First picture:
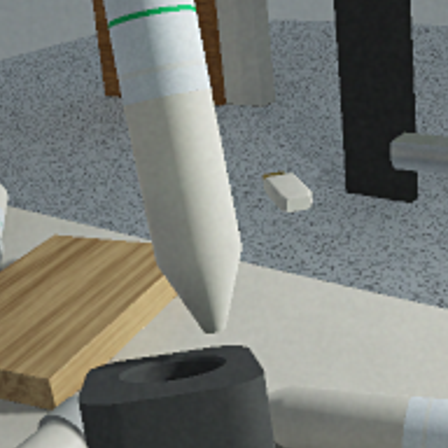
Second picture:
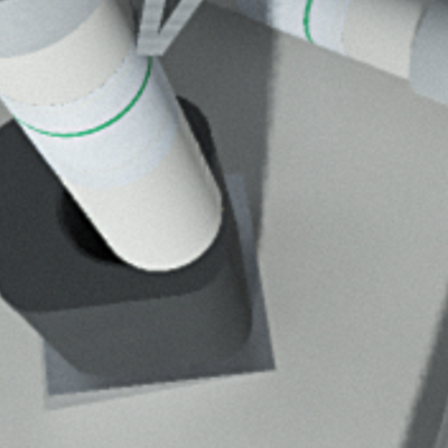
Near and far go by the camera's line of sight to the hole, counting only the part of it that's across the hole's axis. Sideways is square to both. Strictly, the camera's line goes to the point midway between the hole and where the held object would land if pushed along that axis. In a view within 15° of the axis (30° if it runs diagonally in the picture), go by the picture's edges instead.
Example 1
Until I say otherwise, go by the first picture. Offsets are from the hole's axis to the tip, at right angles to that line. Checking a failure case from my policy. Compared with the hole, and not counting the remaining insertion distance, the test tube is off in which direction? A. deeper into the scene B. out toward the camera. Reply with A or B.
A
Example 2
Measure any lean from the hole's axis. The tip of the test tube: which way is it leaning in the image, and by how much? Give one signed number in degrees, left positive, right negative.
-3°
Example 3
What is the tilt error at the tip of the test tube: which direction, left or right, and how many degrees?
Right, 3°
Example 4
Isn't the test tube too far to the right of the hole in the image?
Yes
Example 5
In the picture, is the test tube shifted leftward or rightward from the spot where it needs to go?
It's shifted rightward.
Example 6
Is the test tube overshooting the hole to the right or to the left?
right
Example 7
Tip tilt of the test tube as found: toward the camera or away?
As found, the tip is tilted 4° away from the camera.
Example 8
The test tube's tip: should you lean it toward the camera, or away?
toward
